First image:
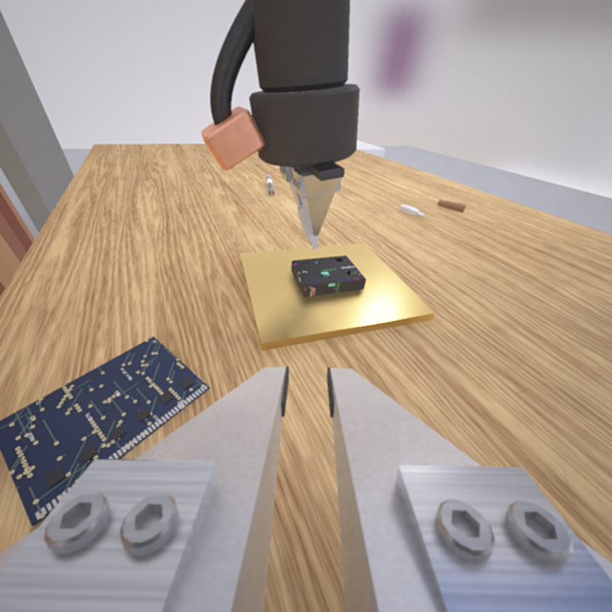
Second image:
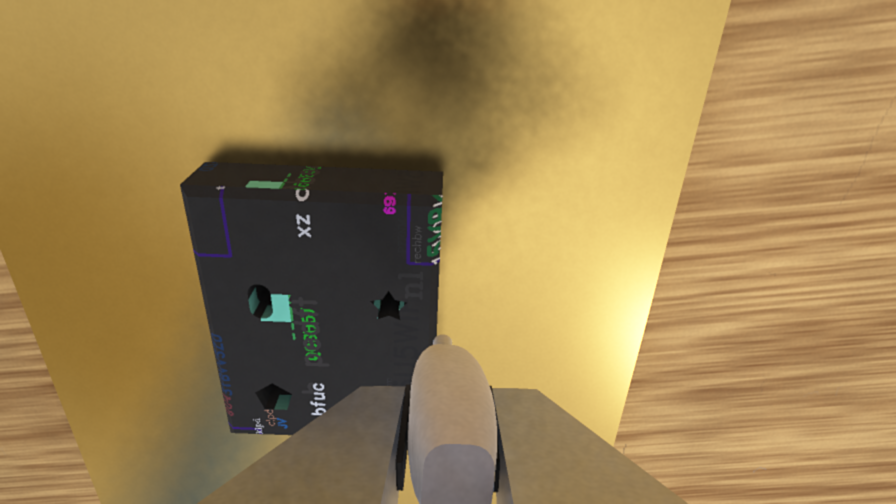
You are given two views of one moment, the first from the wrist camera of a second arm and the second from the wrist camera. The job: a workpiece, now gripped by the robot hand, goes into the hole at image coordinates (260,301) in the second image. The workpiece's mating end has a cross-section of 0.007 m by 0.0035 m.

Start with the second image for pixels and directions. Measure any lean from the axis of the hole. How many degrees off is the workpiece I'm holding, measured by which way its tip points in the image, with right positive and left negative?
3°

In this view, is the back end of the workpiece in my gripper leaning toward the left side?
Yes

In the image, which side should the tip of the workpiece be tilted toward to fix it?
Left

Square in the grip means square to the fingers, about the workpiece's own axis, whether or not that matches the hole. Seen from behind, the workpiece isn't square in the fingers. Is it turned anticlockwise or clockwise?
clockwise

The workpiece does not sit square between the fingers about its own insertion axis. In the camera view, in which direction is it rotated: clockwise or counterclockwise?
Clockwise

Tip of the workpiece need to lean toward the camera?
Yes

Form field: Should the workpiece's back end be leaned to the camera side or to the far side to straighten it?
The back end should be leaned 22° to the far side.

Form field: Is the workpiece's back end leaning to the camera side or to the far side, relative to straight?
The back end leans 22° to the camera side.

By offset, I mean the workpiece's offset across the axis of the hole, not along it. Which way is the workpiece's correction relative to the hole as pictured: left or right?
Left

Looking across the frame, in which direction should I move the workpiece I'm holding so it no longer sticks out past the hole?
To the left.

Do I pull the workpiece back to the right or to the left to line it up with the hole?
left
